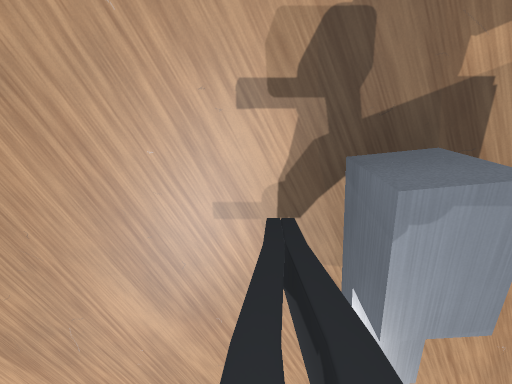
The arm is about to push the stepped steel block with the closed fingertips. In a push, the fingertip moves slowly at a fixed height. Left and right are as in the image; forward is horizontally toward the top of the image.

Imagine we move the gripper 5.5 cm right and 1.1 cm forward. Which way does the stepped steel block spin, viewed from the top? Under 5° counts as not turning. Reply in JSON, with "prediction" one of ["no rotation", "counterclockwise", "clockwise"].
{"prediction": "clockwise"}
